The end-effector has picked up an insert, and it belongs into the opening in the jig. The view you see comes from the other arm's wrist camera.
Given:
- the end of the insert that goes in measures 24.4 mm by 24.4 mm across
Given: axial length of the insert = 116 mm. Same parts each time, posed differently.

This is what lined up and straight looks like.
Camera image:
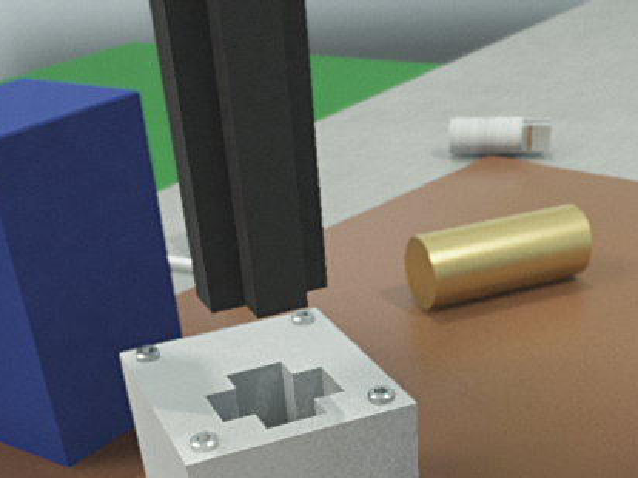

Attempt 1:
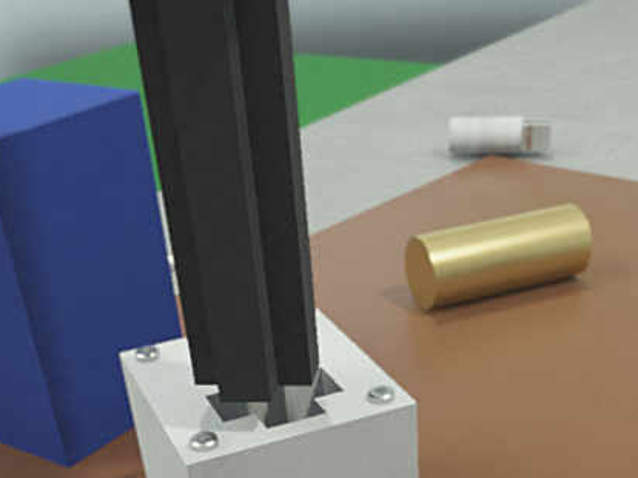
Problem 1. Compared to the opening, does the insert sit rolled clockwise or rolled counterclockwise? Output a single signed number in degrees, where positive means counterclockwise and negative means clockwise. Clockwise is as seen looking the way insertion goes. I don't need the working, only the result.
-31
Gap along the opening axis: 7.2 mm
